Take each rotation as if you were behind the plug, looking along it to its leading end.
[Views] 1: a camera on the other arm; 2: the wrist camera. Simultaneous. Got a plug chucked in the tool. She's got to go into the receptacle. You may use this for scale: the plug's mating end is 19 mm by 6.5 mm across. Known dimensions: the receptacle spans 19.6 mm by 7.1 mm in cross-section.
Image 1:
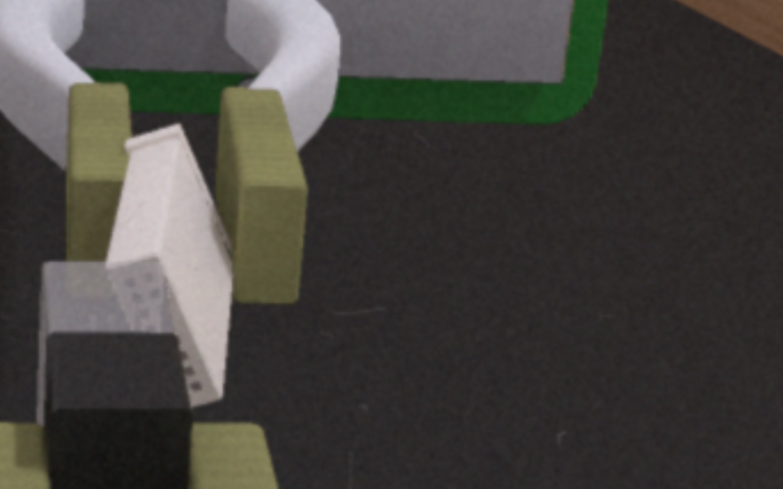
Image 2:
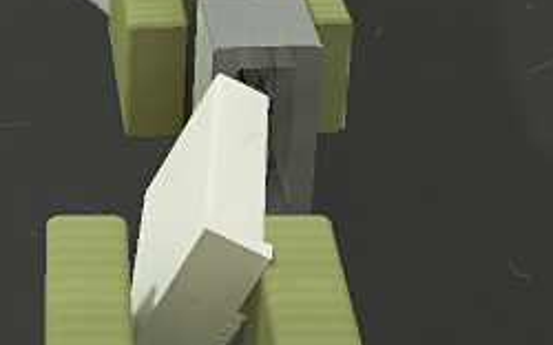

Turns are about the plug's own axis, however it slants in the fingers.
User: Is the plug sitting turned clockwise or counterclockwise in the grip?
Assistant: clockwise
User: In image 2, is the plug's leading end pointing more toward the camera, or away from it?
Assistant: away
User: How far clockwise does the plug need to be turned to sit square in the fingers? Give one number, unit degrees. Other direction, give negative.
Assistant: -24
